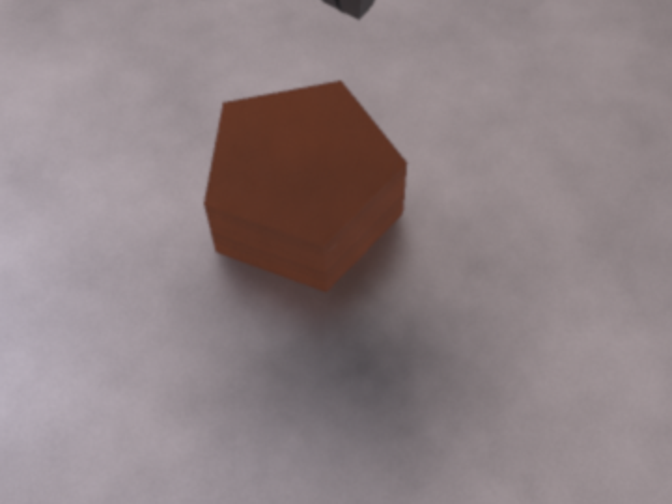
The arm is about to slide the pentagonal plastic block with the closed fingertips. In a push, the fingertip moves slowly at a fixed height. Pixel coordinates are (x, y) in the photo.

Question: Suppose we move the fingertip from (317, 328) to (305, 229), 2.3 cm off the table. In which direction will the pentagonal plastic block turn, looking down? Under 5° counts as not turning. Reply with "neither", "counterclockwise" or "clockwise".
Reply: neither
